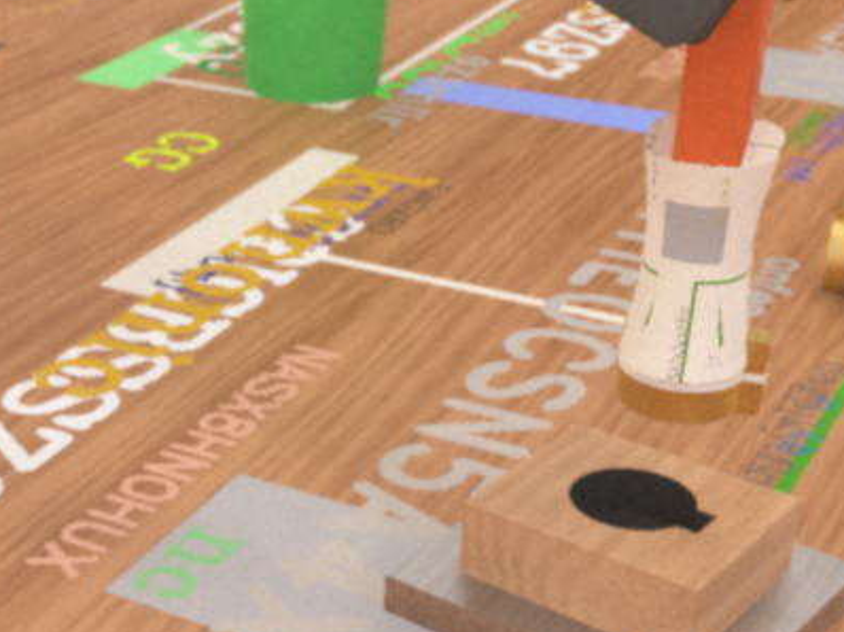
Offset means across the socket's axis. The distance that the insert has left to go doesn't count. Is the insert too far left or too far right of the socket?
right
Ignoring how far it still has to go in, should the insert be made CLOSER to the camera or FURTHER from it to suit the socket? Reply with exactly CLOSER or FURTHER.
FURTHER
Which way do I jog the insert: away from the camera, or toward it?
away
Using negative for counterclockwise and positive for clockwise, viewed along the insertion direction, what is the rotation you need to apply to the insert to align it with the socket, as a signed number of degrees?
+21°
